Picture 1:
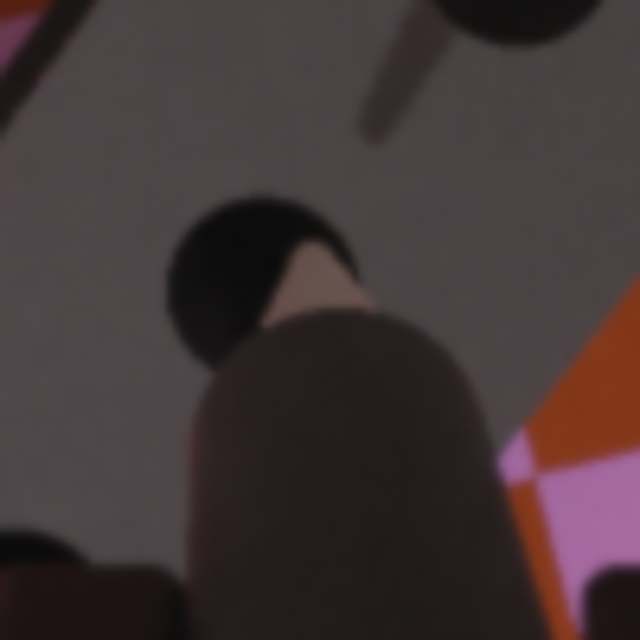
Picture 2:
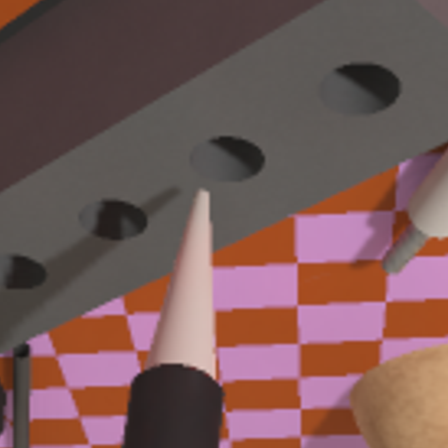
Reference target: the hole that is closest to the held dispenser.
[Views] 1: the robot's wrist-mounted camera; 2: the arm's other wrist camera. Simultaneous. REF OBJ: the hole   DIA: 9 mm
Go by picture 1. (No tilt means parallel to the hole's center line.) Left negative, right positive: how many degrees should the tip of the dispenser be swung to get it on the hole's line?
3°
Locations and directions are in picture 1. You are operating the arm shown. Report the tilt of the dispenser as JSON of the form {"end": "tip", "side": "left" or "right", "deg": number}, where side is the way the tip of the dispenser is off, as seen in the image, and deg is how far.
{"end": "tip", "side": "left", "deg": 3}
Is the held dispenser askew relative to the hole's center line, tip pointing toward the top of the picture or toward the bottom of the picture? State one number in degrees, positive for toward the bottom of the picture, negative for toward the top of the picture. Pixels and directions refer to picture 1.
0
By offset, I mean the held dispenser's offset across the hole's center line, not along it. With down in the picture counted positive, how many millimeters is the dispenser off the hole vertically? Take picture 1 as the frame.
-2.4 mm
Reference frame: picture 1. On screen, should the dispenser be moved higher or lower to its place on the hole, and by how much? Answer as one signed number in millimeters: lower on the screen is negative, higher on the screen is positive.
-2.4 mm
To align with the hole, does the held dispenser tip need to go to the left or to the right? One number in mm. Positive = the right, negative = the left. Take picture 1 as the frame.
-2.4
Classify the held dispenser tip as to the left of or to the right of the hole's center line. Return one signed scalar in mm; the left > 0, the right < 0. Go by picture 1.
-2.4
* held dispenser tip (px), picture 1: (312, 261)
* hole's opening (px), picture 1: (263, 291)
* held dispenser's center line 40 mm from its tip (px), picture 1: (357, 584)
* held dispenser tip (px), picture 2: (202, 194)
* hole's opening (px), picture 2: (226, 160)
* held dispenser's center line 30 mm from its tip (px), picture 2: (174, 413)
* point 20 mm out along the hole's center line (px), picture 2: (221, 301)
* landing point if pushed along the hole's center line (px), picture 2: (203, 168)
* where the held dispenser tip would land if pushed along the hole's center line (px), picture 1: (315, 241)
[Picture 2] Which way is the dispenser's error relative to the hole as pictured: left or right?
Left
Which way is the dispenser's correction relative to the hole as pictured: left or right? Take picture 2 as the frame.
Right
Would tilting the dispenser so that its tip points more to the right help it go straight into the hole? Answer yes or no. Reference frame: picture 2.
no
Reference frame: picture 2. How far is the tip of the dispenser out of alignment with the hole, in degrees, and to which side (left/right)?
3 degrees, right
